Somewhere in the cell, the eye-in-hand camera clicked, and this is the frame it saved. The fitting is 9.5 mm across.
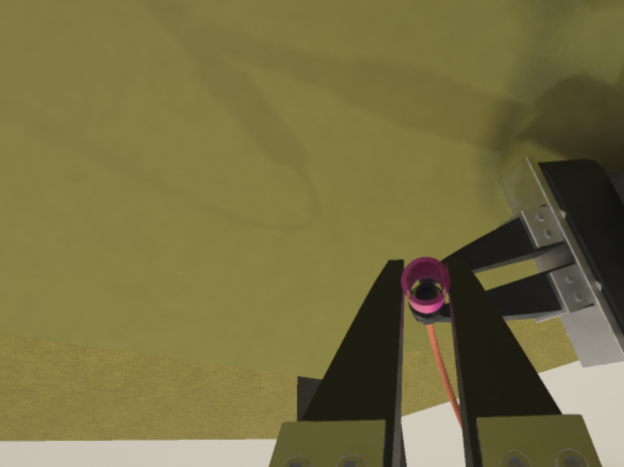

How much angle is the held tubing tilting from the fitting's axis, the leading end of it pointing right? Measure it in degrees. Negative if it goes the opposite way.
0
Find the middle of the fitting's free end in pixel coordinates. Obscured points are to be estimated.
(426, 294)
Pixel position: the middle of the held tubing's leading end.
(426, 293)
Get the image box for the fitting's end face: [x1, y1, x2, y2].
[415, 282, 437, 305]
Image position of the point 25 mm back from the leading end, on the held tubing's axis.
(425, 281)
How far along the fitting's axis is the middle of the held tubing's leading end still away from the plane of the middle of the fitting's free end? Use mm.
Can't tell exactly when looking along the axis: roughly 0 to 11 mm. A side view would help.
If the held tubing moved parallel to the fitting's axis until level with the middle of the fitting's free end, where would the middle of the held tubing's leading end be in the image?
(426, 294)
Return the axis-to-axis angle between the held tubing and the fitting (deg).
0 degrees
